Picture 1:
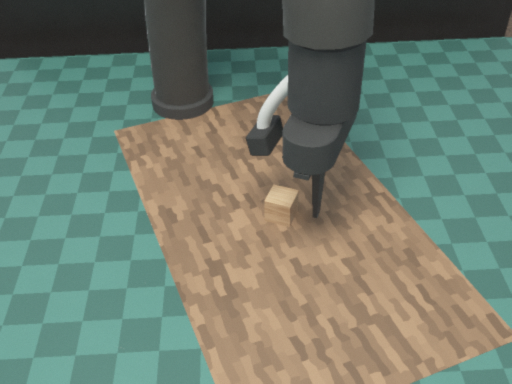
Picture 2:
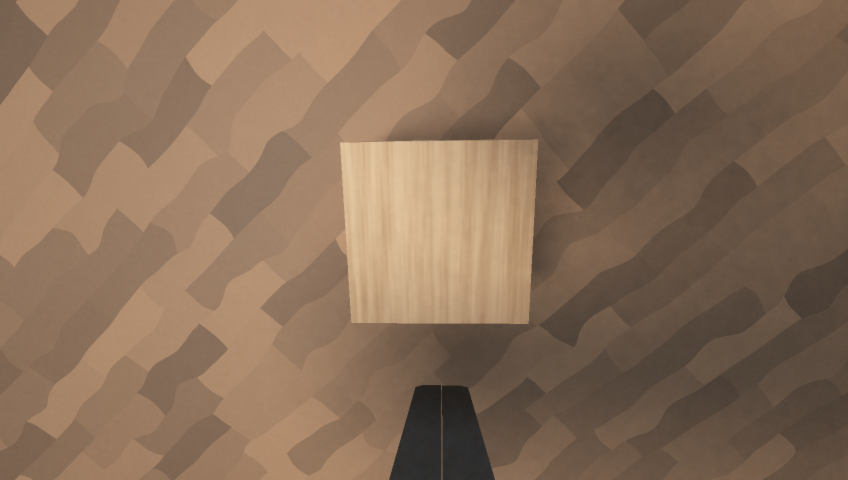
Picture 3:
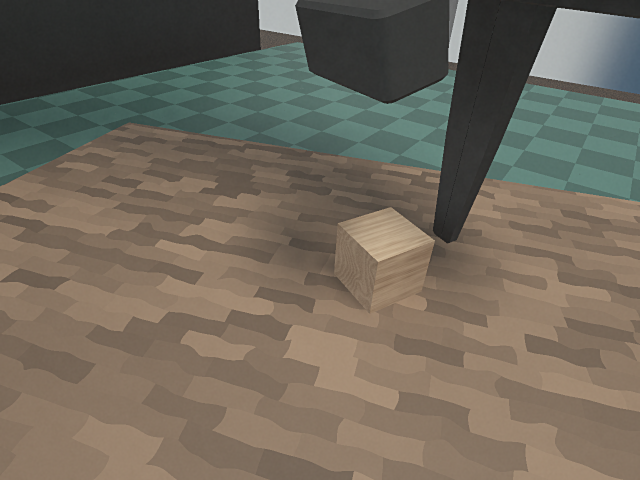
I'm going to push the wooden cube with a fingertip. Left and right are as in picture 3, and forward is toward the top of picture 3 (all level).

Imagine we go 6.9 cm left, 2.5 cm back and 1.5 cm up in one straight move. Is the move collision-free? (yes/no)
no
